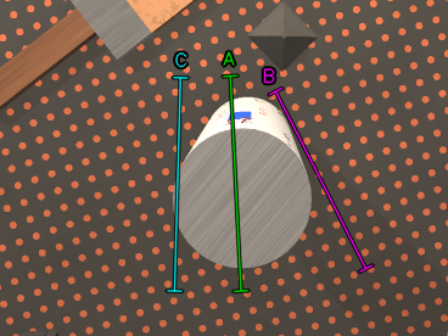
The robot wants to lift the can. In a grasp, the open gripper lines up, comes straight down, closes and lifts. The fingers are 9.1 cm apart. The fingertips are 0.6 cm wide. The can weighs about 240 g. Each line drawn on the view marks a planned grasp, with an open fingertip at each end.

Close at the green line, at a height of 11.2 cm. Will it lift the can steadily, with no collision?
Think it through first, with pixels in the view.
Open fingertips: (230, 76) and (241, 291)
Way in: clear.
The fingers overlap it by 2.2 cm from their tips.
Width at the pads: 5.2 cm
Once gripped, the pads press on it head-on.
Weight: about 240 g
Center of mass: (245, 162), 0.3 cm horizontally from the middle of where it's gripped
The pads can hold that.
Answer: Yes
